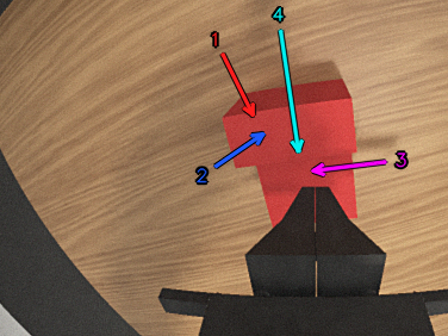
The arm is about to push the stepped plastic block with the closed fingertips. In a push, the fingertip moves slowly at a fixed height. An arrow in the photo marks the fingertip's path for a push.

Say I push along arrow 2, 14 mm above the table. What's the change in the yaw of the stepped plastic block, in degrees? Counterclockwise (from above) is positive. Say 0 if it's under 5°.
-23
